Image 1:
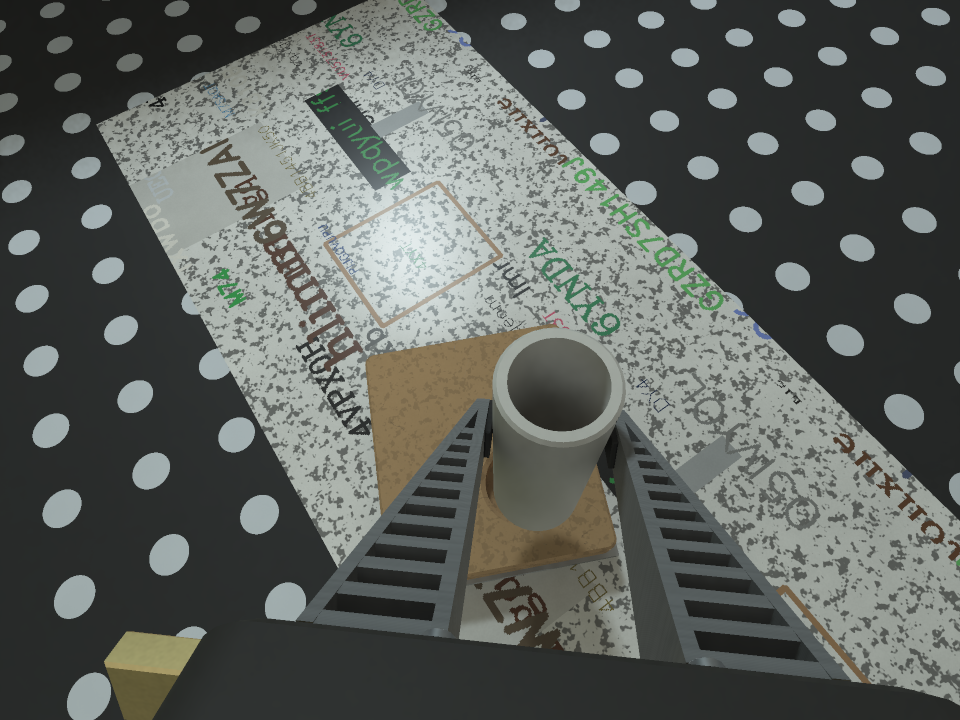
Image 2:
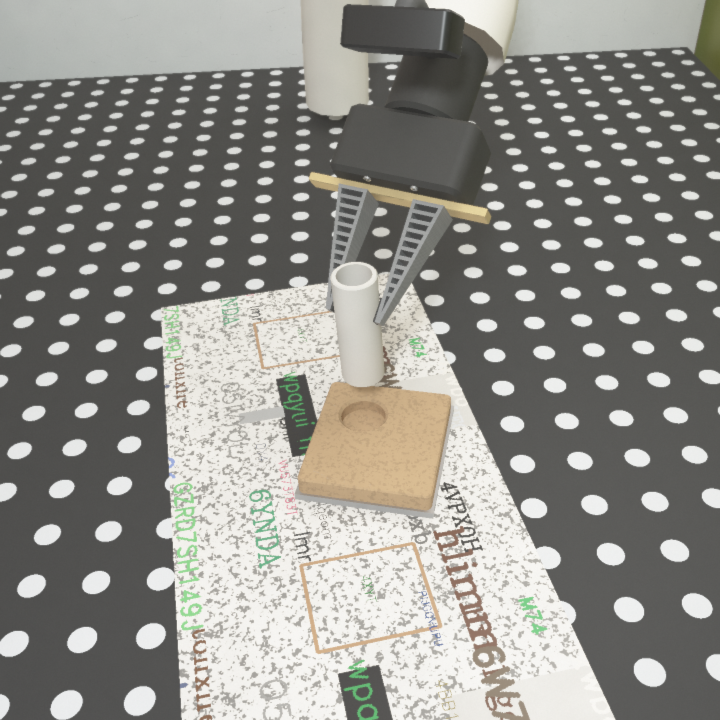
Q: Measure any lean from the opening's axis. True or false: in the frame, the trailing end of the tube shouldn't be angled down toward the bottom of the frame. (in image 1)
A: False

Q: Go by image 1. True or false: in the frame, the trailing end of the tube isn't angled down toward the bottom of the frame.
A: True

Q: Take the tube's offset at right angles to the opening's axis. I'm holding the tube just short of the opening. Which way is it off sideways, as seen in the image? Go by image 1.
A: Right.

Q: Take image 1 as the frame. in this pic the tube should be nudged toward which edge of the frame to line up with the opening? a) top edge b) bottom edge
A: a

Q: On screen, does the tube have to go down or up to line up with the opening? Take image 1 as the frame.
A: Up

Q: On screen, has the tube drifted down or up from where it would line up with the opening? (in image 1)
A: Down
